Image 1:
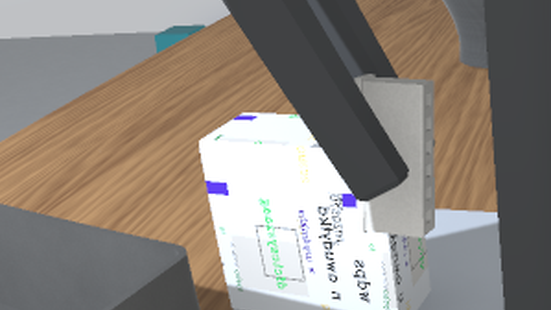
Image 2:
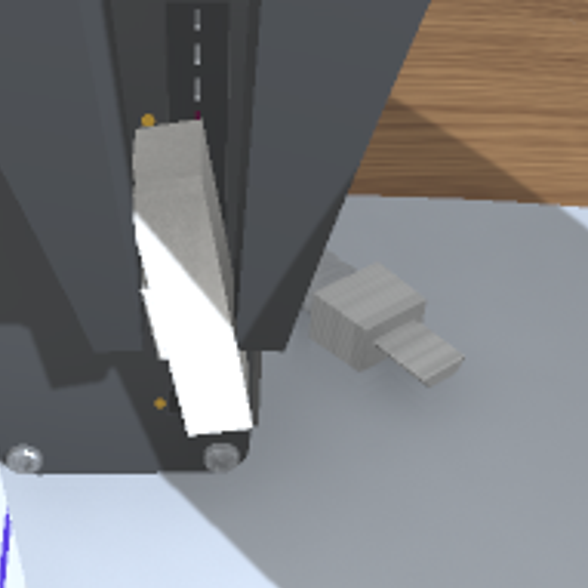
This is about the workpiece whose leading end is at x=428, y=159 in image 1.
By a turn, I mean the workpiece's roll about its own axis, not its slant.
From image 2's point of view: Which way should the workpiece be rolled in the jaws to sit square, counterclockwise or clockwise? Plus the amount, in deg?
Clockwise, 10°
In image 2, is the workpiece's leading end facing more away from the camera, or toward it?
Away
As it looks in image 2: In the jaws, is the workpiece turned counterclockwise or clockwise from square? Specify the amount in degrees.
Counterclockwise, 10°
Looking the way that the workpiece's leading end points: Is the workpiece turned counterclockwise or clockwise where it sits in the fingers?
Counterclockwise
